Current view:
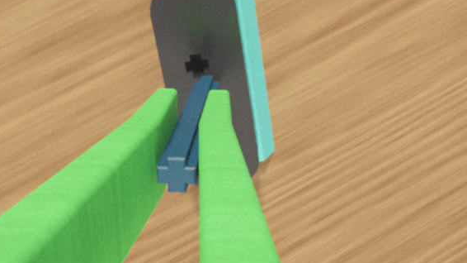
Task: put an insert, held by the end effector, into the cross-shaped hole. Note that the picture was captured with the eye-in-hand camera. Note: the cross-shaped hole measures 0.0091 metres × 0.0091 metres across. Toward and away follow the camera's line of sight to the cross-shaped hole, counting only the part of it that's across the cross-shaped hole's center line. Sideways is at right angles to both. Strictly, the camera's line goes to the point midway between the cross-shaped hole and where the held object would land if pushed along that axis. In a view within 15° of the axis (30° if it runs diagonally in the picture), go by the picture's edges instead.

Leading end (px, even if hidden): (207, 86)
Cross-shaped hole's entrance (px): (197, 65)
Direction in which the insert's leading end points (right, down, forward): [0.00, -0.29, 0.96]
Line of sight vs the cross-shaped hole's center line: 15.7°
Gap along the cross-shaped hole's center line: 0.63 cm
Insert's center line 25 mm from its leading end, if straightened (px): (201, 109)
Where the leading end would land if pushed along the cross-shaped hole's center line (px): (208, 82)
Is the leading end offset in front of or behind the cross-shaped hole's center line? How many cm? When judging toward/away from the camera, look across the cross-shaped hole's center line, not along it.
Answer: Behind, 0.45 cm
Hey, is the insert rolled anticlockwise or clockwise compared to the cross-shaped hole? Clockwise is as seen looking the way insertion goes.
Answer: Clockwise
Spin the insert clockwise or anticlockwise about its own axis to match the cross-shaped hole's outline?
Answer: Anticlockwise
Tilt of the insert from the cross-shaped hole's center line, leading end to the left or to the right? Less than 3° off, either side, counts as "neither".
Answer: neither
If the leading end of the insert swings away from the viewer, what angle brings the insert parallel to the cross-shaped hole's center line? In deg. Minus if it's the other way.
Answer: +0.7
